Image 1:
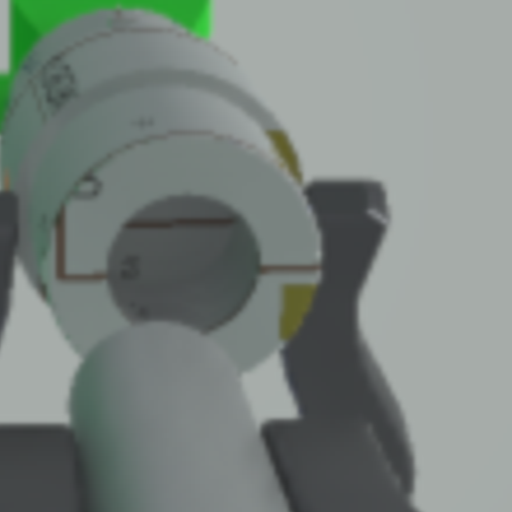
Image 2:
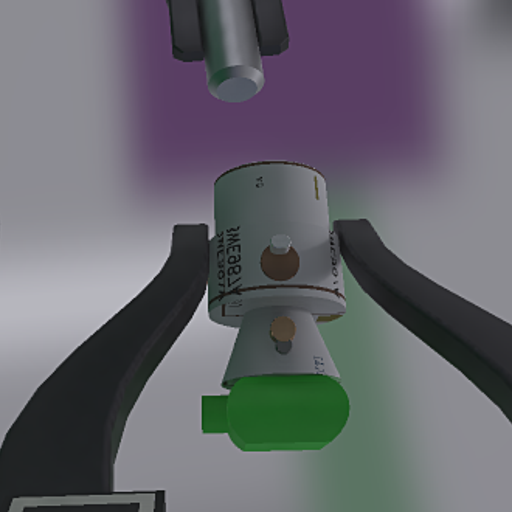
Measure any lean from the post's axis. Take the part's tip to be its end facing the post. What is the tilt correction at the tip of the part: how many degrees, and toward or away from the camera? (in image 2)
6° away from the camera

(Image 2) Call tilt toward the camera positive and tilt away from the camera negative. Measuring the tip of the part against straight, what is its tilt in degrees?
+6°

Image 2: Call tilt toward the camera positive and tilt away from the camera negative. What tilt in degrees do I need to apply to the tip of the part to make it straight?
-6°

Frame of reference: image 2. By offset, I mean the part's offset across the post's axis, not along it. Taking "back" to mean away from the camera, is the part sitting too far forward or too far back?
too far back

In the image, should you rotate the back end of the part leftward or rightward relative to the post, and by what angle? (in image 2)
Rightward, 5°

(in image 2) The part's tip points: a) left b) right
b

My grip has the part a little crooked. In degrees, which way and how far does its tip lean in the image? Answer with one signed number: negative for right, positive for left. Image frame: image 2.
-5°

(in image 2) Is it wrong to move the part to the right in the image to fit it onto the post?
Yes
